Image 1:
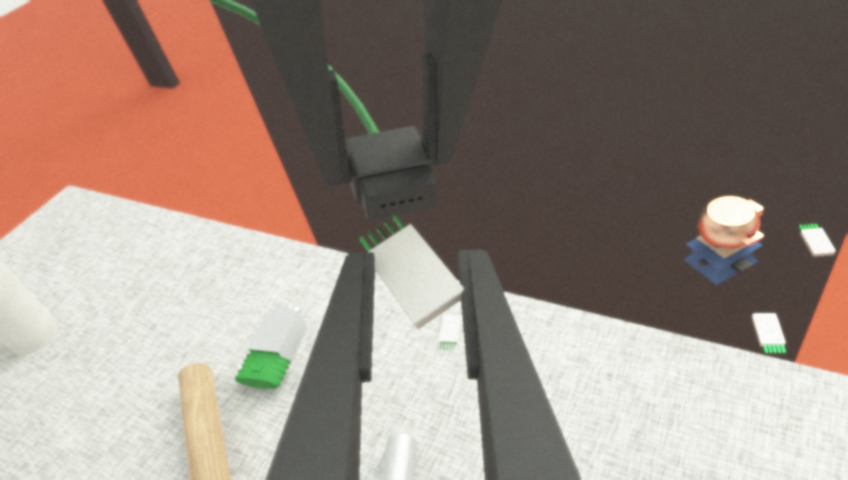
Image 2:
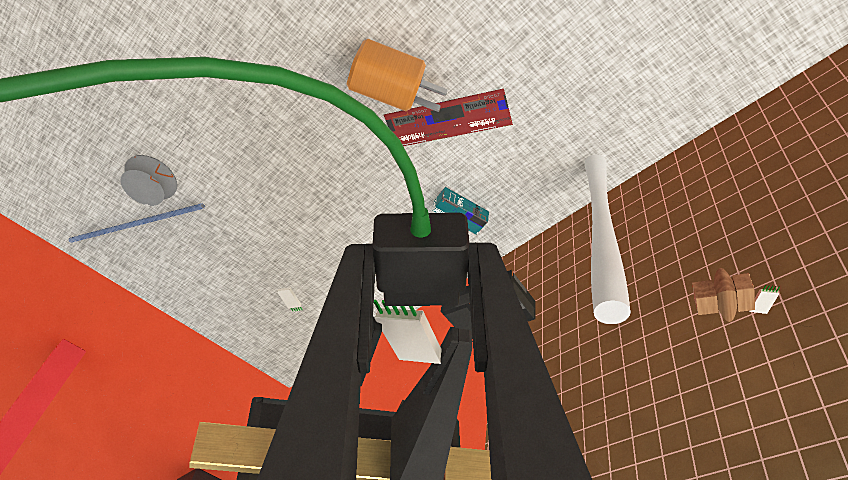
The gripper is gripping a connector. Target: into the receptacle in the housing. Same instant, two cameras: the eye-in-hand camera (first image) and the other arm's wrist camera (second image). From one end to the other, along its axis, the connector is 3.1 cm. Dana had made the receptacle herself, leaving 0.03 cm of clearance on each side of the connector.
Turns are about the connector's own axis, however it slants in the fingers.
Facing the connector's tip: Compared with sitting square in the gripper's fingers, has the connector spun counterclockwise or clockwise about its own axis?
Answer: clockwise

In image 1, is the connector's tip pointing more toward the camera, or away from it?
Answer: away

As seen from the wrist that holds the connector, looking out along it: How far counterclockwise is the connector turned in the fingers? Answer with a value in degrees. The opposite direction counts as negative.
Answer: +14.8

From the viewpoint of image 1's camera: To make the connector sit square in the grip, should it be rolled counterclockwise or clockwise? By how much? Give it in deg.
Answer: clockwise, 14.8°
